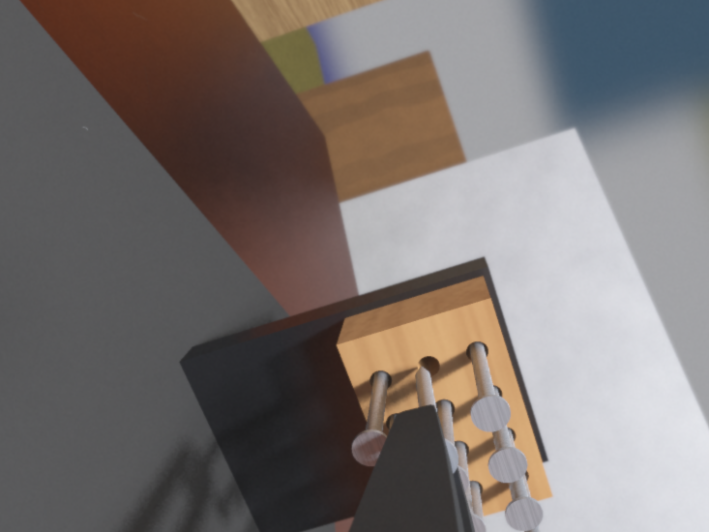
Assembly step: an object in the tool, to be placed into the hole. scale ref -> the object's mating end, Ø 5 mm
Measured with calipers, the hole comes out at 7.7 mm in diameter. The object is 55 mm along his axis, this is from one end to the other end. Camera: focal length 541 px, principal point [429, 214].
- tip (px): [421, 367]
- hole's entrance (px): [428, 366]
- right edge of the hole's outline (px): [440, 365]
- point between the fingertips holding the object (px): [428, 436]
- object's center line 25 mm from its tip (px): [426, 401]
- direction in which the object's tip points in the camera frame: [-0.08, -0.13, 0.99]
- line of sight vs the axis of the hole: 29.0°
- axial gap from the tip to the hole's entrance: 1.1 mm
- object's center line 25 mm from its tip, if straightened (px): [421, 410]
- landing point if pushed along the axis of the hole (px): [421, 365]
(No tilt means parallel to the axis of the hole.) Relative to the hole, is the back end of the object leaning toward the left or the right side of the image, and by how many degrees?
Toward the right side, 3.7 degrees
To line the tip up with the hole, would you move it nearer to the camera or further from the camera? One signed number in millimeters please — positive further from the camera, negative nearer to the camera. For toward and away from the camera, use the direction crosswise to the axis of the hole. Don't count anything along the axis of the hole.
0.3
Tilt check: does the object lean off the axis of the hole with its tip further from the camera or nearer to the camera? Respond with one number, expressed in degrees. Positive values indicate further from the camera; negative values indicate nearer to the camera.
5.9
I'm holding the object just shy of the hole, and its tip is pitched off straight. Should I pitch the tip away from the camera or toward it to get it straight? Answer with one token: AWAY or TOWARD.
TOWARD
